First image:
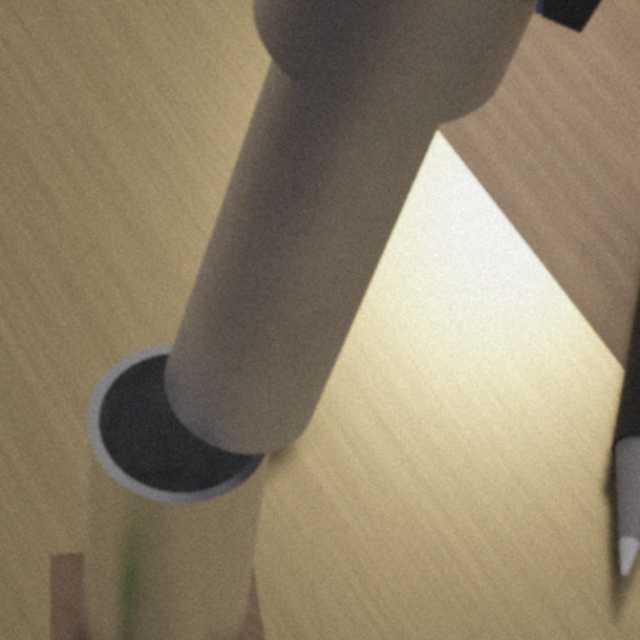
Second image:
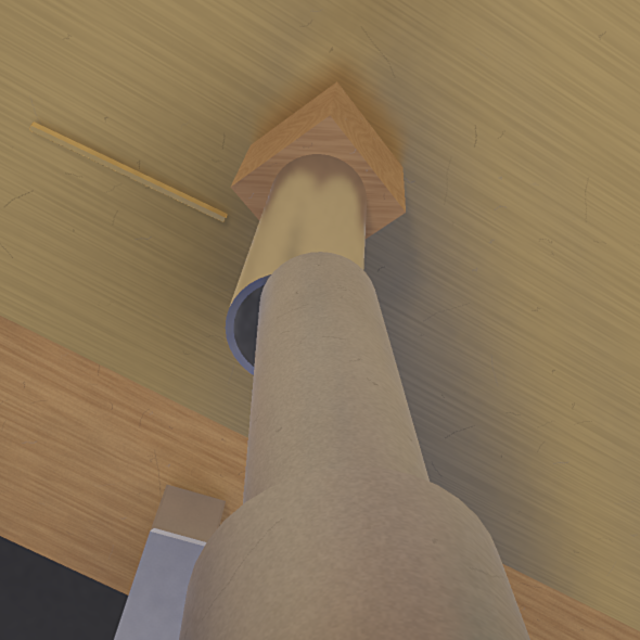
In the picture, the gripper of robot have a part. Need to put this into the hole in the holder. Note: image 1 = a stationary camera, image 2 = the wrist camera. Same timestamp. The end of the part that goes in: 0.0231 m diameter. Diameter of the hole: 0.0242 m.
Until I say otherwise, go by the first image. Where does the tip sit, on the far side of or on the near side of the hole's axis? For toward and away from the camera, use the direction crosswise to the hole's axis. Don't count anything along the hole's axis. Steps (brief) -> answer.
The first image: tip at (240, 388), hole at (179, 421)
The second image: tip at (318, 307), hole at (292, 332)
Let g be the gap along the axis, d the offset away from the first image's camera, and s the offset to the right in the first image
s ≈ 8.4 mm
In the first image it looks 5.6 mm out along the axis: 0.53 g + 0.85 d - 0.02 s = 5.6
In the second image it looks -5.6 mm out along the axis: 0.54 g - 0.69 d - 0.49 s = -5.6
Solving: g = 3.3 mm, d = 4.7 mm
So: Far side
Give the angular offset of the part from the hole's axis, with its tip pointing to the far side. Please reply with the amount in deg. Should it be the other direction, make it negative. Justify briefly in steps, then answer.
Tip at (240, 388)
50 mm back along its center line: (324, 172)
If it were straight, that would be at (264, 182)
The difference has a component of 19.7 px to the far side
At about 5.93 px/mm, that's 19.7 / 5.93 = 3.3 mm
Its back end leans asin(3.3 / 50) = 4° that way, so its tip points to the near side
So: -4
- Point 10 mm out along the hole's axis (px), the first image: (183, 384)
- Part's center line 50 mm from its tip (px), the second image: (332, 451)
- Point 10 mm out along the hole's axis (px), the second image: (287, 359)
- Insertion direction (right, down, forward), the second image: [0.01, -0.40, 0.92]
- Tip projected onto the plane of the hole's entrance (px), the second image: (320, 299)
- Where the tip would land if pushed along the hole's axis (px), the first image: (238, 400)
